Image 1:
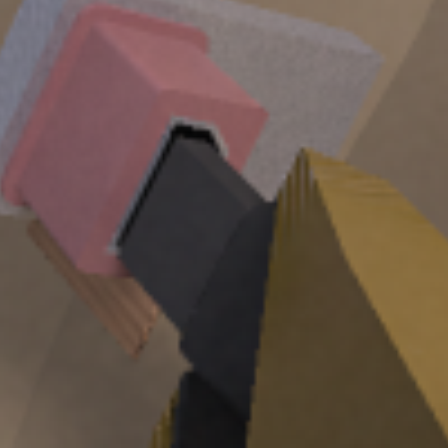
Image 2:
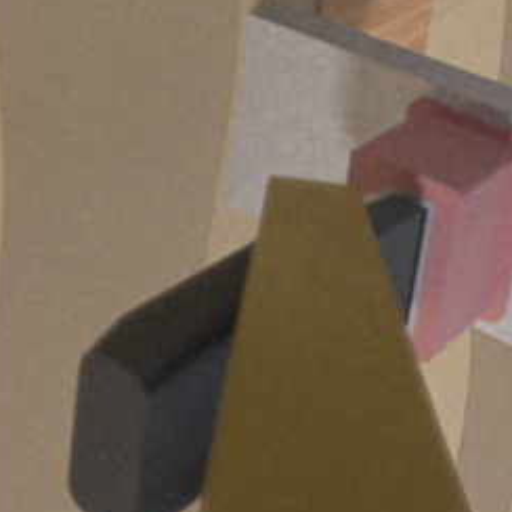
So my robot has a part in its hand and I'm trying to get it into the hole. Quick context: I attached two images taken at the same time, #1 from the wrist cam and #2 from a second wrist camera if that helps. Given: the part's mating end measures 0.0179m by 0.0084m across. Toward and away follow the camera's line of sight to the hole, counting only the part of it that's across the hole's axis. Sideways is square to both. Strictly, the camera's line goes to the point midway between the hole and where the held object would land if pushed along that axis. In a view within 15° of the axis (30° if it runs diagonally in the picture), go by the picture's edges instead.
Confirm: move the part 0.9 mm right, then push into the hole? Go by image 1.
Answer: Yes. It's already straight, so go ahead.
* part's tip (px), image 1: x=172, y=201
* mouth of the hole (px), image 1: x=172, y=191
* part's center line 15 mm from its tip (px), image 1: x=233, y=267
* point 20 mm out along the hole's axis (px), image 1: x=254, y=278
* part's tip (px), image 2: x=388, y=253
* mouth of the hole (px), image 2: x=390, y=255
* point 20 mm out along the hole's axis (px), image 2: x=309, y=312
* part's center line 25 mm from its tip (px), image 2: x=282, y=325
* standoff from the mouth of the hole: 1.1 mm
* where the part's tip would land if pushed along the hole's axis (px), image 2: x=393, y=250
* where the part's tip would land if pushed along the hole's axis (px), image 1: x=168, y=196
